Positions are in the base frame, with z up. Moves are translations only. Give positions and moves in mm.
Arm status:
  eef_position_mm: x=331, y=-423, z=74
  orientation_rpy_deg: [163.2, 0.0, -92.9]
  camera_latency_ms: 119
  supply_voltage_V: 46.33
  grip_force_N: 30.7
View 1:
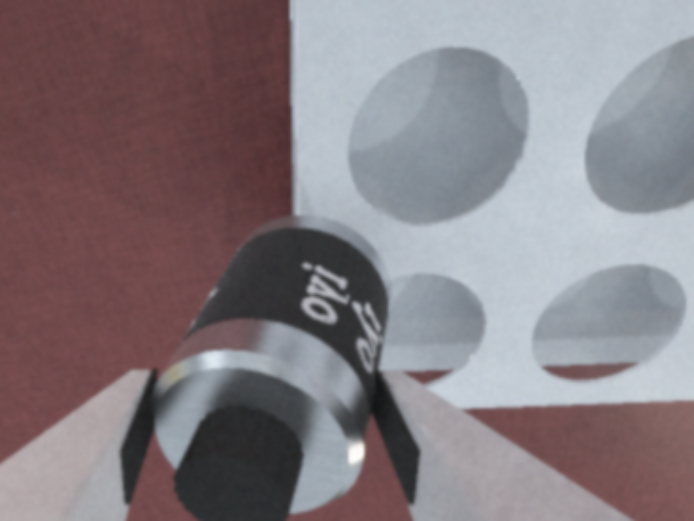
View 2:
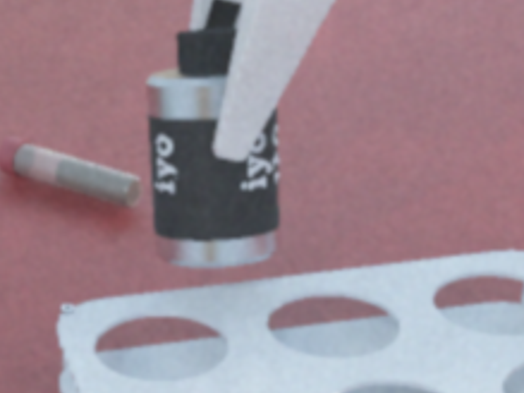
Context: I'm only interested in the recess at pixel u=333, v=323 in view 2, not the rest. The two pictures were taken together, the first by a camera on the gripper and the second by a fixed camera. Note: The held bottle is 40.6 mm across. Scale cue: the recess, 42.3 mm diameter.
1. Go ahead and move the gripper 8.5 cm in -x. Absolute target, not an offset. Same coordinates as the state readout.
x=246, y=-423, z=74
